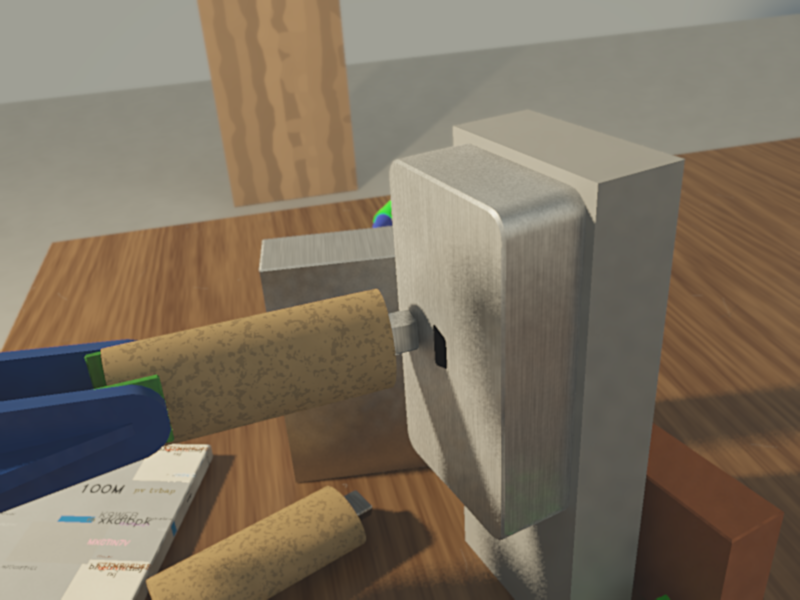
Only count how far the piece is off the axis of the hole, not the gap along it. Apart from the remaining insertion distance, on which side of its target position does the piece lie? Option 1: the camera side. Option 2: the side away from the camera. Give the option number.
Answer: 2

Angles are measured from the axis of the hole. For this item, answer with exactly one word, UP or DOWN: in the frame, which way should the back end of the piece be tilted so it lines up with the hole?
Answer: DOWN

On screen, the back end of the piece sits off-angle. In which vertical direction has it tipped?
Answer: Up

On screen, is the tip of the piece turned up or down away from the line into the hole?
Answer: down

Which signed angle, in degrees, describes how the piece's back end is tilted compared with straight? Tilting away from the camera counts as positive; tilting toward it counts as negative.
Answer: +6°

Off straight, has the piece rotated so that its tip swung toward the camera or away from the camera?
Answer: Toward the camera

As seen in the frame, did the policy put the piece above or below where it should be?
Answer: Above

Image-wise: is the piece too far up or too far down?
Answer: Too far up
